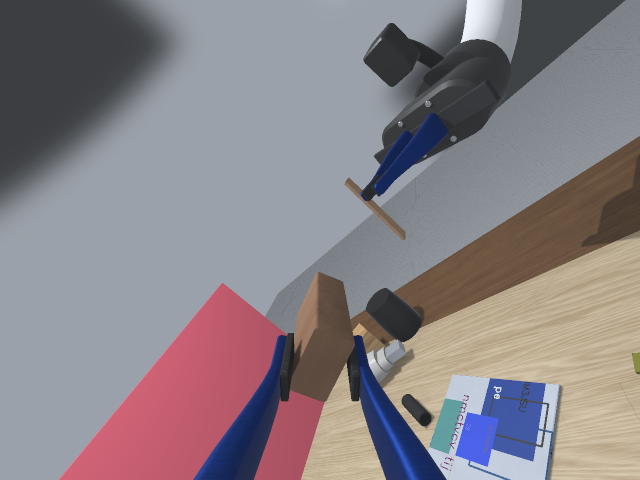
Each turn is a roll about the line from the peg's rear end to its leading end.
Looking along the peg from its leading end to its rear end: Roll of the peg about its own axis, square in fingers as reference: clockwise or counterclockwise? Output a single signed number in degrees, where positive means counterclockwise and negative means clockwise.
+23
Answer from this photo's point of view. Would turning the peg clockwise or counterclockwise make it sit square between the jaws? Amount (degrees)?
23° counterclockwise
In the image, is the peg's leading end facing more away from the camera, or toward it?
Away
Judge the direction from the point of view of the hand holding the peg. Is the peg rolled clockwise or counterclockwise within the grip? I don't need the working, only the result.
Clockwise
